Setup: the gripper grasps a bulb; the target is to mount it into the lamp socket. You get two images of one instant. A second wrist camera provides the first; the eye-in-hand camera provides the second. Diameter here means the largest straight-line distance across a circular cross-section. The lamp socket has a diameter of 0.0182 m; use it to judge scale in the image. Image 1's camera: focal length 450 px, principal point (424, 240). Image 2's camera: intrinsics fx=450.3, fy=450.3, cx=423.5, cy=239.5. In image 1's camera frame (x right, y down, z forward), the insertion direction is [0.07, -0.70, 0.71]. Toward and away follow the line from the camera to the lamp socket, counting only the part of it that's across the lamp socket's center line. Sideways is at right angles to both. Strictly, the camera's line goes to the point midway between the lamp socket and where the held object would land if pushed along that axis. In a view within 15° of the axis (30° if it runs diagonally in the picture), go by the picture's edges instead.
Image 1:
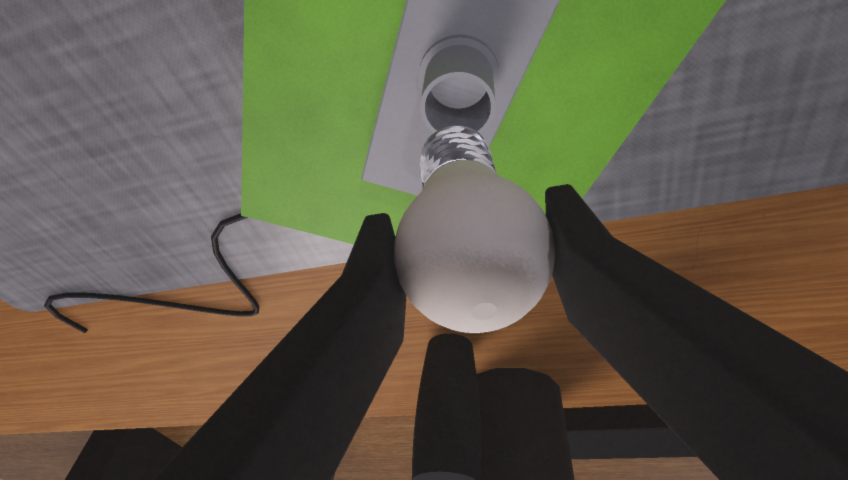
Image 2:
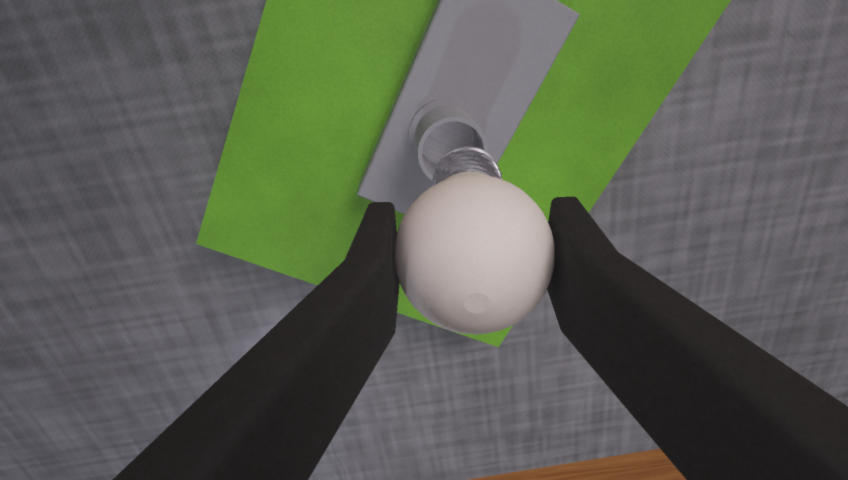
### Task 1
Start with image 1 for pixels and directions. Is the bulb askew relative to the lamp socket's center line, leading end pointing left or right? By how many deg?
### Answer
Left, 6.4°

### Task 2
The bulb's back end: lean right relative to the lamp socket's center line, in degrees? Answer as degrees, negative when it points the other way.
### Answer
6.4

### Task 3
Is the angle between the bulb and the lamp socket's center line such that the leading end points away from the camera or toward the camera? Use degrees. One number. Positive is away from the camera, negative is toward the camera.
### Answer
5.0

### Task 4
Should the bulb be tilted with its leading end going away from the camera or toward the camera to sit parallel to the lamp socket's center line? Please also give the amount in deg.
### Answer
Toward, 5.0°

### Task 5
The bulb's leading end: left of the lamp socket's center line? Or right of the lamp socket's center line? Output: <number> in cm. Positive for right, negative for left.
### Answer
0.0

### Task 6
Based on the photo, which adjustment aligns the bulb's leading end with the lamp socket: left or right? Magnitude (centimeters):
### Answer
0.0 cm

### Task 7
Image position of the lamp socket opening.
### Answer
(457, 108)

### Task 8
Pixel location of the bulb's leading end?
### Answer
(454, 156)

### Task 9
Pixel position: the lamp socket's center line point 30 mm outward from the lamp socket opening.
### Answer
(455, 173)

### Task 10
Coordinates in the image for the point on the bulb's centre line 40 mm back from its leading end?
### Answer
(476, 270)

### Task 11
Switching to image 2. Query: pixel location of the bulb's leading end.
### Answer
(466, 177)

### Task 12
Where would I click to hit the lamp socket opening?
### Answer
(453, 152)

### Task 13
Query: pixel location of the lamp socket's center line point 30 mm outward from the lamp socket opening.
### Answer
(470, 188)

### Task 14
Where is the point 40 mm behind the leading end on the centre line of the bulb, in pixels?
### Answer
(474, 269)

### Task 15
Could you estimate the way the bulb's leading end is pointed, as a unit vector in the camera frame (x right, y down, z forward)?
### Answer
[0.05, -0.51, 0.86]

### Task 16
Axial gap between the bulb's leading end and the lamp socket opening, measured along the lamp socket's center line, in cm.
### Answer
2.3 cm

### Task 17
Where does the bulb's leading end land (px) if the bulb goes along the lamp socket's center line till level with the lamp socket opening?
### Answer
(454, 152)

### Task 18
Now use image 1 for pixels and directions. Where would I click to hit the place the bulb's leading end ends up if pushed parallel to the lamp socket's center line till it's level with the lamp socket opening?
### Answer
(456, 109)

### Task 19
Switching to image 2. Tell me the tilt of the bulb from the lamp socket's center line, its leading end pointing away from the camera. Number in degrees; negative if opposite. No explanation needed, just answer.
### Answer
-0.5
